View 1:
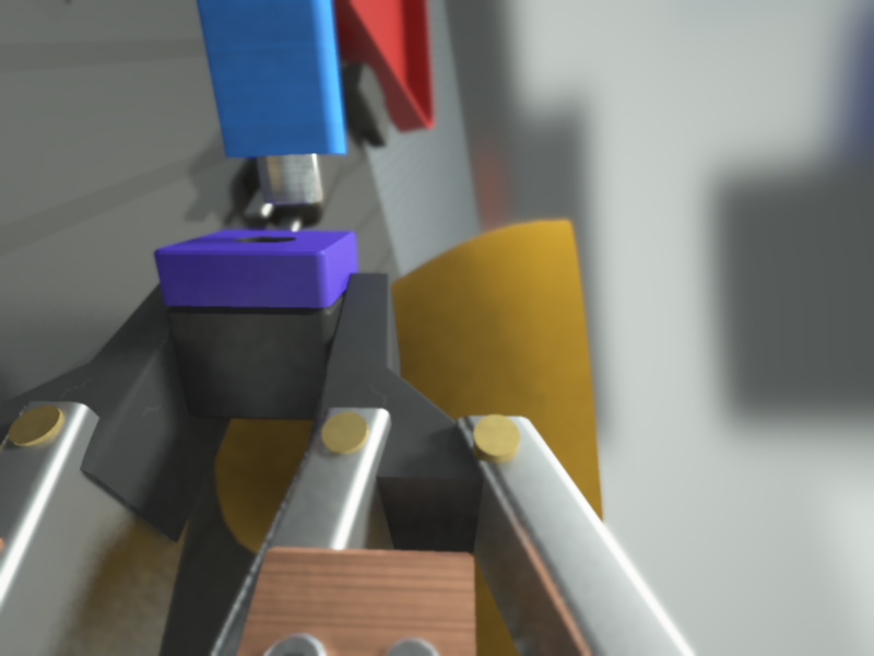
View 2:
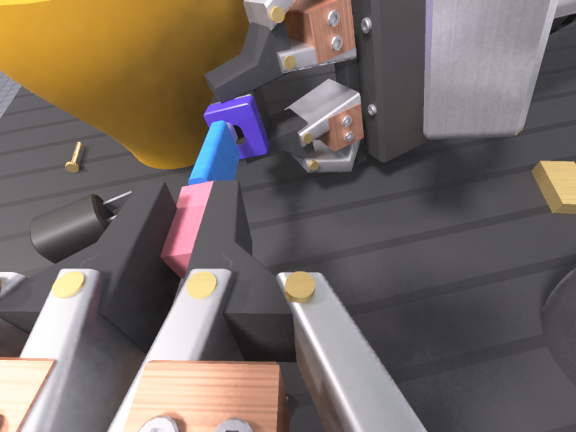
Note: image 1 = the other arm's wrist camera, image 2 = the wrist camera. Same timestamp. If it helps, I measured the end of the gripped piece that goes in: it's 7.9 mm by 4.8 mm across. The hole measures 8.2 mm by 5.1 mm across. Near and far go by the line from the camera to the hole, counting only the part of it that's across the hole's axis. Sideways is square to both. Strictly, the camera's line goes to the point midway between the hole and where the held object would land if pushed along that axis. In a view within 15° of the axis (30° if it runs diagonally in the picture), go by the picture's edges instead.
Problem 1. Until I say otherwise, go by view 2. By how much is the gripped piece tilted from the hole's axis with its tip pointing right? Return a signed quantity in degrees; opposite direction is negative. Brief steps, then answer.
Tip at [229, 131]
50 mm back along its center line: [195, 239]
If it were straight, that would be at [189, 235]
The difference has a component of 7.0 px right
At about 4.27 px/mm, that's 7.0 / 4.27 = 1.6 mm
Its tail end leans asin(1.6 / 50) = 2° that way, so its tip points left
=> -2
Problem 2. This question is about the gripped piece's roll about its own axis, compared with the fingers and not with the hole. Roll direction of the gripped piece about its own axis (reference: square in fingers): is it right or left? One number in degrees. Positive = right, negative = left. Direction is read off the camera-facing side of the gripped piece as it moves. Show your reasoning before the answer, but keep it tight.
Across its tip, its midline runs from [223, 133] to [235, 130]
Square in the fingers, that would run from [222, 131] to [235, 131]
So it's rolled about 12° left
=> -12
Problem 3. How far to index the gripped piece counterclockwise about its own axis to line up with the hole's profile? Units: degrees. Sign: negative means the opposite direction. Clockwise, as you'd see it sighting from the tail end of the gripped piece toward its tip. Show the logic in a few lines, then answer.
Across its tip, its midline runs from [223, 133] to [235, 130]
Matched to the hole, that would run from [223, 133] to [235, 130]
So it's rolled about 0°
=> 0
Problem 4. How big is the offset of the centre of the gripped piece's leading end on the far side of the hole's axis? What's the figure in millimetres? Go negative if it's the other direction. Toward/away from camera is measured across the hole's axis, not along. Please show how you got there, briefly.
View 2: tip at [229, 131], hole at [236, 135]
View 1: tip at [293, 202], hole at [265, 239]
Let g be the gap along the axis, d the offset away from view 2's camera, and s the offset to the right in view 2
s ≈ -3.0 mm
In view 2 it looks -0.2 mm out along the axis: 0.53 g + 0.85 d + 0.02 s = -0.2
In view 1 it looks 4.7 mm out along the axis: 0.99 g + 0.13 d - 0.07 s = 4.7
Solving: g = 5.0 mm, d = -3.3 mm
=> -3.3
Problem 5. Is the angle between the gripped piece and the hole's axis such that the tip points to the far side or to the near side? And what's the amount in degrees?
Near side, 1°
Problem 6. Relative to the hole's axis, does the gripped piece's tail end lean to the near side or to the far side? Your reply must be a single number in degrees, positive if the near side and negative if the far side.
-1
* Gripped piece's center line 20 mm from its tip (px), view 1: [268, 30]
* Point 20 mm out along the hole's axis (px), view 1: [244, 77]
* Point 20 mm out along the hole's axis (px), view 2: [226, 165]
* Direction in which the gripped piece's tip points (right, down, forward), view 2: [0.03, -0.73, 0.68]
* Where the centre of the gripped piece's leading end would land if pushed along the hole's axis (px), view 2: [231, 125]
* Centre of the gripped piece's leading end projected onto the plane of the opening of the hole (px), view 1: [297, 239]
